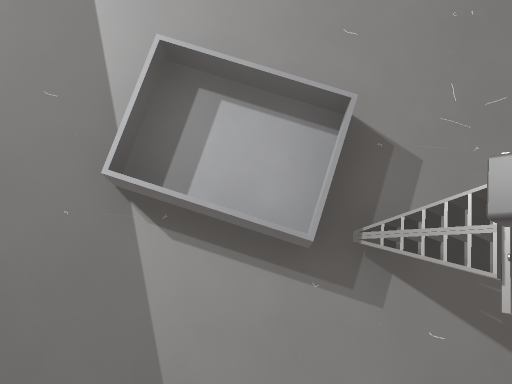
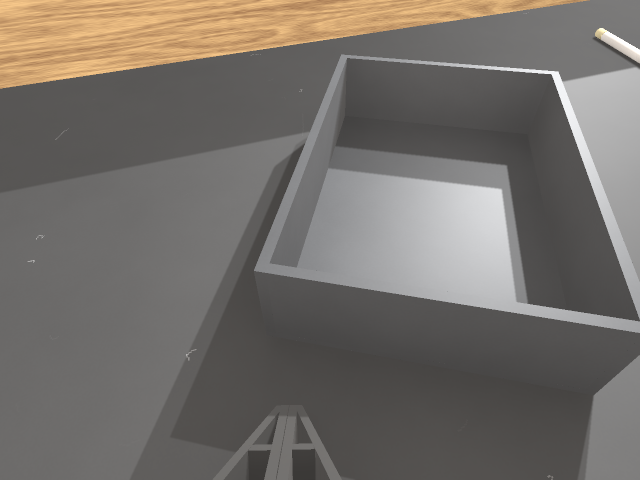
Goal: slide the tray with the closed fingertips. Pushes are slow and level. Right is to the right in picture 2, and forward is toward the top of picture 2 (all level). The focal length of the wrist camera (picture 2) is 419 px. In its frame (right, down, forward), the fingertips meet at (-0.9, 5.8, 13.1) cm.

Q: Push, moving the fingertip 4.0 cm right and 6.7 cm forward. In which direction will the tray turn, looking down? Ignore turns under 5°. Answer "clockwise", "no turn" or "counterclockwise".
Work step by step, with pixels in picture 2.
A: The push goes from (289, 426) to (391, 261).
In picture 2, it goes mostly up.
The center of mass is at (433, 193). Projected to the push's height, it's at (431, 201).
The push's line passes through the center of mass.
Pushing up, through the center of mass, slides it with almost no turn.
Answer: no turn
